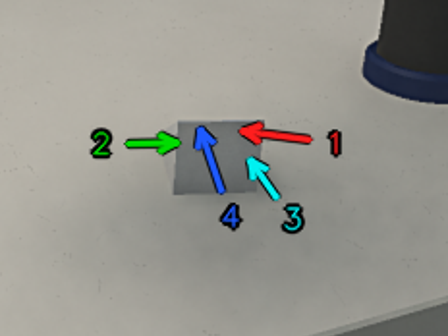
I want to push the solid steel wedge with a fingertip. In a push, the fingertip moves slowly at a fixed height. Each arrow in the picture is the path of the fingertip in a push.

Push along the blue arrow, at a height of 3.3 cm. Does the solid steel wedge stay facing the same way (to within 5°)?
No
